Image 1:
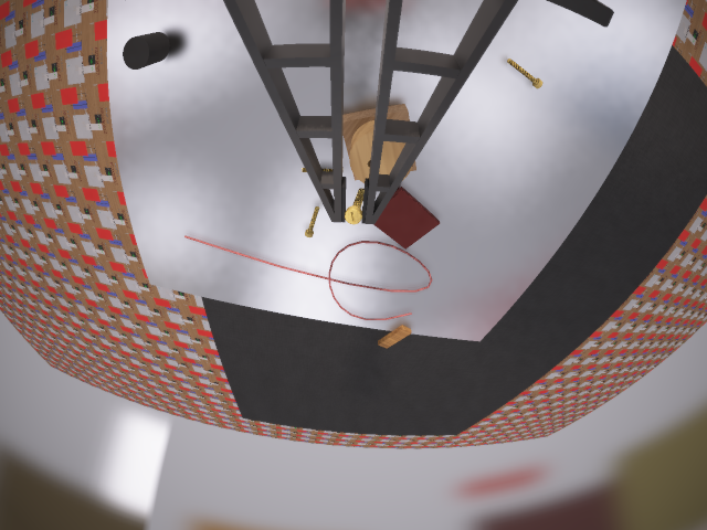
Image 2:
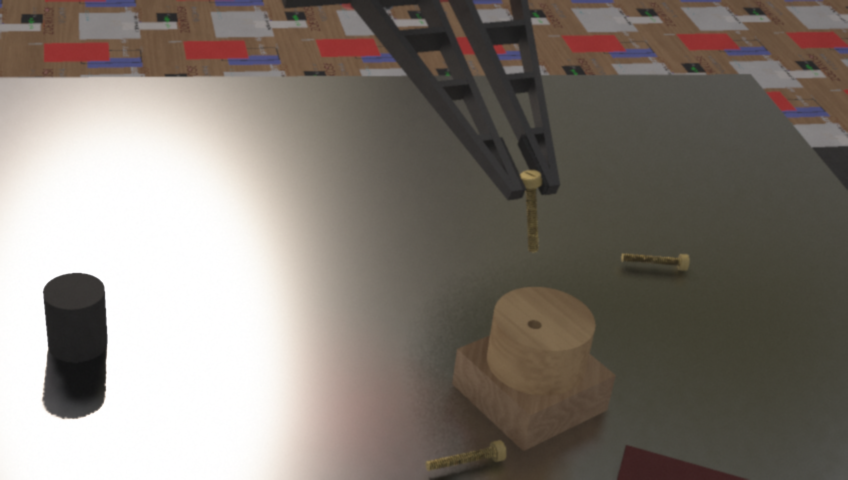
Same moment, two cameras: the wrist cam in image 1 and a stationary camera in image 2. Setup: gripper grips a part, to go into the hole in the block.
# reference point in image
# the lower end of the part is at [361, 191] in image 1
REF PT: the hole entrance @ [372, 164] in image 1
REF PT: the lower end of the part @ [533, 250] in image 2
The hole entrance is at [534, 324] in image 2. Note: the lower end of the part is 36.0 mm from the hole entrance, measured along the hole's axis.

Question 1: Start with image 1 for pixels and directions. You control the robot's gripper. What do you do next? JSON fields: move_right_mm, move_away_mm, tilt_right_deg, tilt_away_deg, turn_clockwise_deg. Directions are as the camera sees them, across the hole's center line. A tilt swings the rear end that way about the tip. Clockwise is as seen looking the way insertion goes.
{"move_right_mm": 5.9, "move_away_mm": 1.3, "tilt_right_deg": 6, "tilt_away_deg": 9, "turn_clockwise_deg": 0}
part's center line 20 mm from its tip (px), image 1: [356, 206]
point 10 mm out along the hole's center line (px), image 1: [372, 171]
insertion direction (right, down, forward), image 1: [0.02, -0.68, 0.73]
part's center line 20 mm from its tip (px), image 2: [531, 202]
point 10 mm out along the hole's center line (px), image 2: [538, 304]
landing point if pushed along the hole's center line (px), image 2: [519, 325]
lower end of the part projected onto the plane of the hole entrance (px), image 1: [362, 162]

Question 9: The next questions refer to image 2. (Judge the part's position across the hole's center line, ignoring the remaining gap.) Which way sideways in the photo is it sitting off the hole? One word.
left

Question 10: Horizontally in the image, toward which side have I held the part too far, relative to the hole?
The left.
